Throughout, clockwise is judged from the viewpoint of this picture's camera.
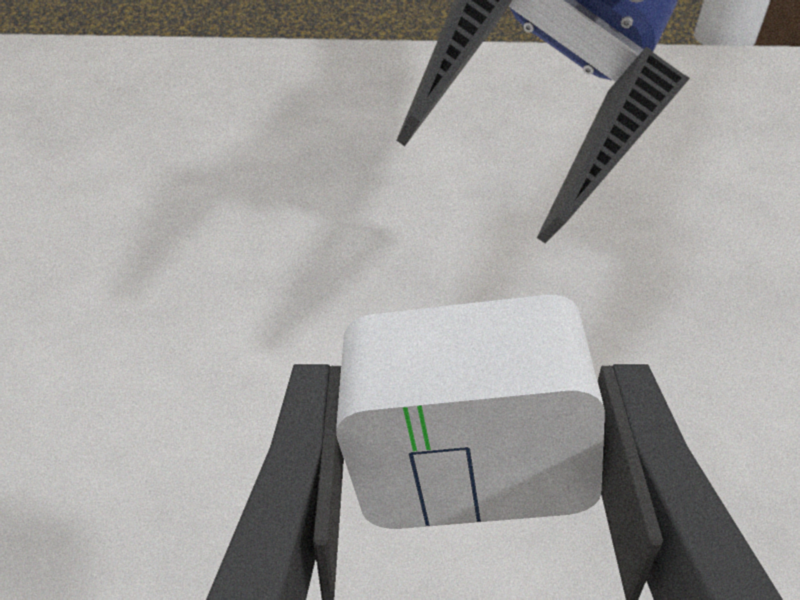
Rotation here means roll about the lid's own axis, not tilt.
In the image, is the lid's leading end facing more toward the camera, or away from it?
away
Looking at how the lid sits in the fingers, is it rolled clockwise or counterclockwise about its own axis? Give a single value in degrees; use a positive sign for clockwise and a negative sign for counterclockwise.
-9
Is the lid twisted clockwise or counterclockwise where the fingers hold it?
counterclockwise
